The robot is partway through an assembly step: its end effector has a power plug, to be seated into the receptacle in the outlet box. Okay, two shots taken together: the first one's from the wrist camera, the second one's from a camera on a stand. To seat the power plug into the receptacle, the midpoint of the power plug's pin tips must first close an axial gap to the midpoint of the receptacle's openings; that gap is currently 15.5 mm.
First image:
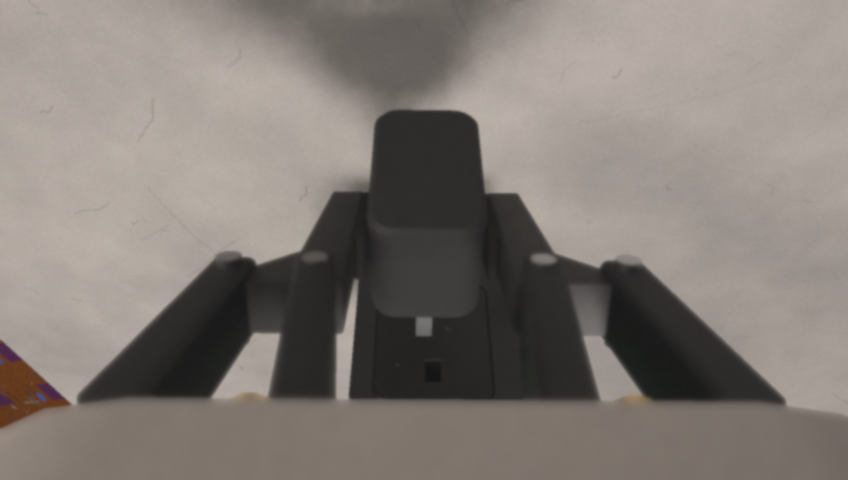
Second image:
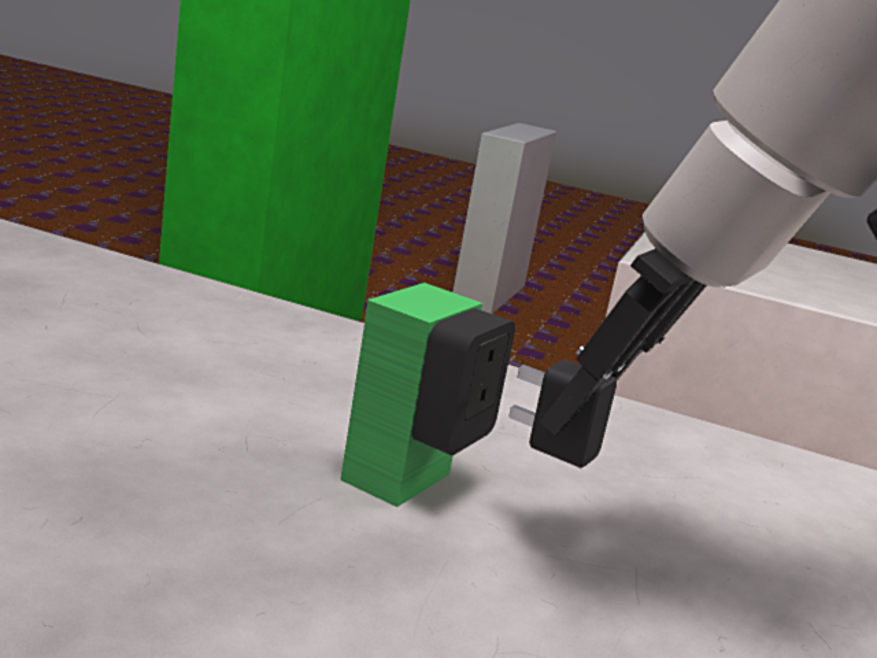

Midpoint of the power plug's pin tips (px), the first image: (423, 295)
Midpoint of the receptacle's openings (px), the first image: (432, 338)
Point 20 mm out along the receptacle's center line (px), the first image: (434, 294)
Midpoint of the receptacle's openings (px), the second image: (487, 376)
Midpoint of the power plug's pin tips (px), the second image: (515, 391)
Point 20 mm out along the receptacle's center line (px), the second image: (521, 389)
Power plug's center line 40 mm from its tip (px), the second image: (587, 419)
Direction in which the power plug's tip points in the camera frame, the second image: [-0.83, -0.31, 0.46]
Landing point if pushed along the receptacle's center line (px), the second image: (488, 380)
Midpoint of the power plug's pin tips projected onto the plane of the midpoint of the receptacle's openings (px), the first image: (422, 329)
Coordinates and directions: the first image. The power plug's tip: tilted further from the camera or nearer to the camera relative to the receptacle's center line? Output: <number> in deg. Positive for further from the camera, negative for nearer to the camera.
0
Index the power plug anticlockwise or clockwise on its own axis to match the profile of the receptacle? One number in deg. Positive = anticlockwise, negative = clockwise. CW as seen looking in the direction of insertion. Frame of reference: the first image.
0
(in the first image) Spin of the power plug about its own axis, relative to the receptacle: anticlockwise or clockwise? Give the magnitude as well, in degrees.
0°
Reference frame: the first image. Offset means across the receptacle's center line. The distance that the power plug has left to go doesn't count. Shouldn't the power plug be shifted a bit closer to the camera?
Yes
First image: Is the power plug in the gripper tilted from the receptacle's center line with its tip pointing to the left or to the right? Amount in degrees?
0°
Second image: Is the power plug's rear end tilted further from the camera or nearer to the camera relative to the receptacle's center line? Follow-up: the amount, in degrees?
0°
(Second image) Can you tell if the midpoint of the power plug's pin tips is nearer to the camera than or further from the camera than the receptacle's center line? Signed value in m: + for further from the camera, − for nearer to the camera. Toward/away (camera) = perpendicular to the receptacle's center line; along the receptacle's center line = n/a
0.0040
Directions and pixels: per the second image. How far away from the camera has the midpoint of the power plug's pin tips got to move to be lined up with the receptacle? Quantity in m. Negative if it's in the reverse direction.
-0.0040
